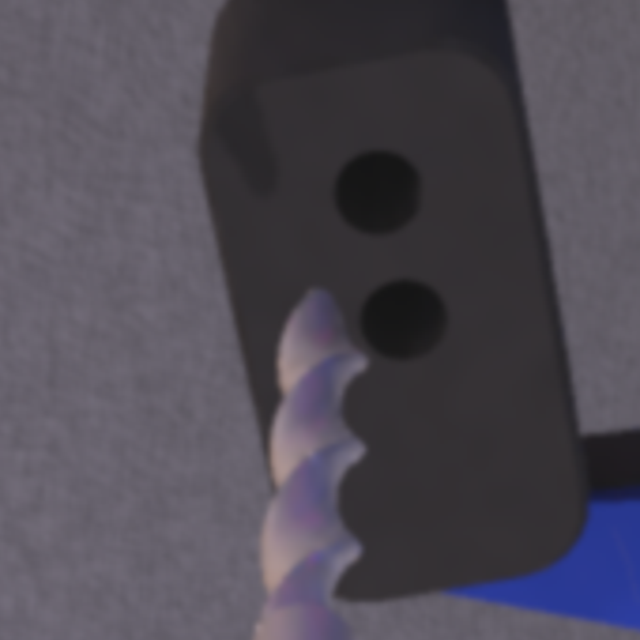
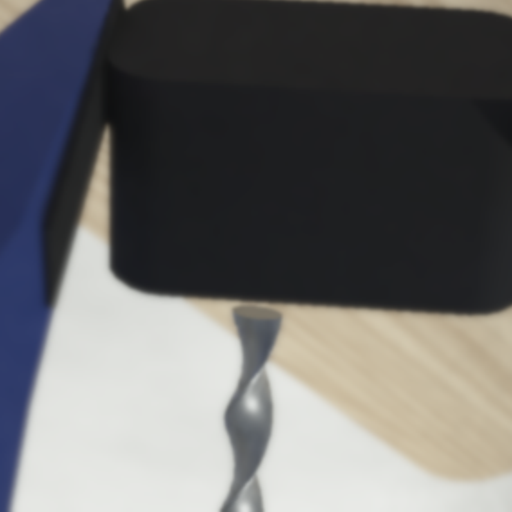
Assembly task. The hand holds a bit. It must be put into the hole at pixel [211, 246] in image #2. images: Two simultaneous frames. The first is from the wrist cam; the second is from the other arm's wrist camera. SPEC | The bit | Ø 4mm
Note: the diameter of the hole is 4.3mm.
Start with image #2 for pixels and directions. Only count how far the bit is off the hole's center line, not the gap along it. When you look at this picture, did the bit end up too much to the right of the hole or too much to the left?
right

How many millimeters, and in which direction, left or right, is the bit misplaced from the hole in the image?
3.5 mm, right

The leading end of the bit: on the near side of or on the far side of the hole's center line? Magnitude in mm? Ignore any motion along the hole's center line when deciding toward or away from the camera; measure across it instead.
far side, 3.0 mm

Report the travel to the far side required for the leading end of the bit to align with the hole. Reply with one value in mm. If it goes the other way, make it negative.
-3.0

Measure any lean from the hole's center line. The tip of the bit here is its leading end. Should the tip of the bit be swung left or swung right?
It should be swung left.
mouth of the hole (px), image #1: [378, 192]
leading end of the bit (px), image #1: [325, 327]
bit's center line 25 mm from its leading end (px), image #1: [310, 557]
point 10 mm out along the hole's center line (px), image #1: [380, 272]
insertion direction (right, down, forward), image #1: [0.06, -0.51, 0.86]
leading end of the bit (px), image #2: [257, 311]
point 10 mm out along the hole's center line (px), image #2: [208, 365]
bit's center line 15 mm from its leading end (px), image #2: [243, 474]
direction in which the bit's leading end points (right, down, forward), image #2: [0.08, -0.93, -0.35]
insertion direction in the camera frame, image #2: [0.04, -0.94, -0.34]
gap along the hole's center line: 7.2 mm
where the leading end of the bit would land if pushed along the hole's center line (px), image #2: [260, 227]
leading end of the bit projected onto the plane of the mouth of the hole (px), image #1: [326, 268]
